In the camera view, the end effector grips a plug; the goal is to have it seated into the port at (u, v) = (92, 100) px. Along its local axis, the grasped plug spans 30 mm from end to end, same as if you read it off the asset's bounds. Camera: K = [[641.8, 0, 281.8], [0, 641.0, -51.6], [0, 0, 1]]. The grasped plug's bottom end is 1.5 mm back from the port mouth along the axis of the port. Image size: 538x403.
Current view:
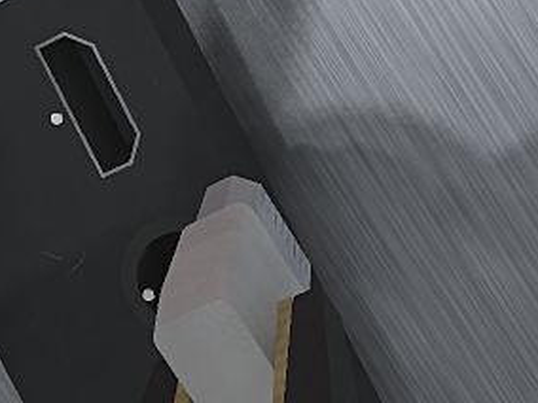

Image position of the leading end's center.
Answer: (264, 234)

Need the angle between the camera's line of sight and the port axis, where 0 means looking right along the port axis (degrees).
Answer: 30°

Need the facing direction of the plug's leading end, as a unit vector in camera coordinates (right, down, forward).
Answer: [0.07, -0.19, 0.98]

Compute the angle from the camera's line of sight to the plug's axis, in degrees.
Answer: 36°

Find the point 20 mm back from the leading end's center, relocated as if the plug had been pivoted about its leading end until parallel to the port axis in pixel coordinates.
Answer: (242, 313)

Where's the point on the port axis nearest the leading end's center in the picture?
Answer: (88, 103)

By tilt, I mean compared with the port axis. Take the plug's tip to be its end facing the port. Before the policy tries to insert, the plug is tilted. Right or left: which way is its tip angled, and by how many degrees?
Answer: Left, 3 degrees

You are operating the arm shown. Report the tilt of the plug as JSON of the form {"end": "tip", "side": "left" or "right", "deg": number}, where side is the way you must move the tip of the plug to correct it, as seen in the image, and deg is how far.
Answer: {"end": "tip", "side": "right", "deg": 3}

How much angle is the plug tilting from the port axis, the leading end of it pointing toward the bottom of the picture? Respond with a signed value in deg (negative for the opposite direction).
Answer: -6

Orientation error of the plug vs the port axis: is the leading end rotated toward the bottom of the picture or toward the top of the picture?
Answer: up

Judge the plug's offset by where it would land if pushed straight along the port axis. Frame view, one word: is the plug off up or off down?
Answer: down

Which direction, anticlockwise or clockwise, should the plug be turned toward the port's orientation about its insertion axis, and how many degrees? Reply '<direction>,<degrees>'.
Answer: clockwise,2

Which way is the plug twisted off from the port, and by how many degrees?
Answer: Counterclockwise, 2°
